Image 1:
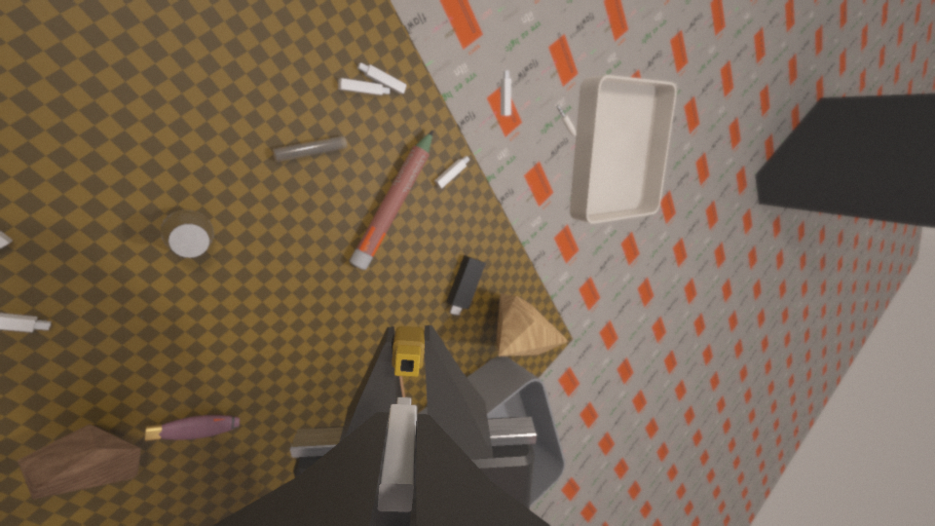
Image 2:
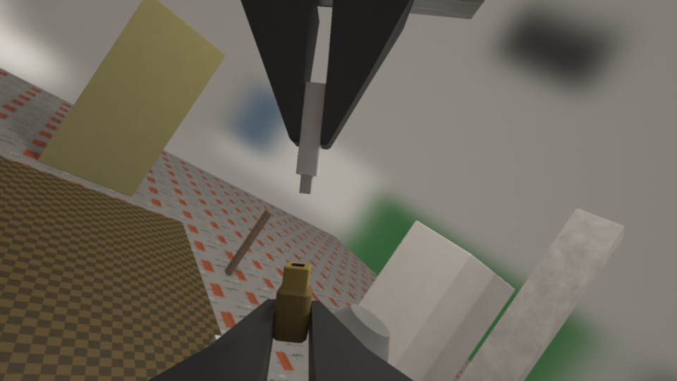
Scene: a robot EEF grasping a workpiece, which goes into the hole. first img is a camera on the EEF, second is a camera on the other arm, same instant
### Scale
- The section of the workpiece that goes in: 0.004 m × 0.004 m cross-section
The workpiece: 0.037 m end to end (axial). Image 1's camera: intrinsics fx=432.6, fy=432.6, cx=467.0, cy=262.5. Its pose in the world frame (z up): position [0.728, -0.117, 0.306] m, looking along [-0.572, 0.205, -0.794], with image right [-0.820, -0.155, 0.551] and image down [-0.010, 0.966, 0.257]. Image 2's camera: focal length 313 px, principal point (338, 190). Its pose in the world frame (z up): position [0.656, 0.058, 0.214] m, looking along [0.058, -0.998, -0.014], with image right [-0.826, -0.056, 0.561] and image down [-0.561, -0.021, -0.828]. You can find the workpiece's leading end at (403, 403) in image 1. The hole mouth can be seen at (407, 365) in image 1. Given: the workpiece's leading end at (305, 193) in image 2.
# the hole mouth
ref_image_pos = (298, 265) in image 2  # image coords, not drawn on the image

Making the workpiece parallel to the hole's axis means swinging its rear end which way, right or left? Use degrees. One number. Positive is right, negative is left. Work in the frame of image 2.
0
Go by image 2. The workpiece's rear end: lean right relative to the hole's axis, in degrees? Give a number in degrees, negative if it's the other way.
0
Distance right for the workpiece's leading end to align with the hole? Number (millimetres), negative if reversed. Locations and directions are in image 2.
0.0
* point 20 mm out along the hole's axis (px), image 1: (404, 395)
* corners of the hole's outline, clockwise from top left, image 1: (401, 359), (413, 360), (412, 371), (400, 371)
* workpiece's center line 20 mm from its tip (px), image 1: (400, 446)
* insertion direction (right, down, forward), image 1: [-0.10, -0.22, 0.97]
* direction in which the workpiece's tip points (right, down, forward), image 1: [-0.10, -0.22, 0.97]
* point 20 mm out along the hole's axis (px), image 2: (304, 206)
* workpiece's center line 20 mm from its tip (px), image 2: (311, 135)
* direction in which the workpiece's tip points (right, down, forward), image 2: [-0.10, 0.99, -0.01]
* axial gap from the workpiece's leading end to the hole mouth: 24.3 mm
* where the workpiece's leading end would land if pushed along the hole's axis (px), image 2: (298, 265)
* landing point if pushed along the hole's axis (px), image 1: (407, 365)
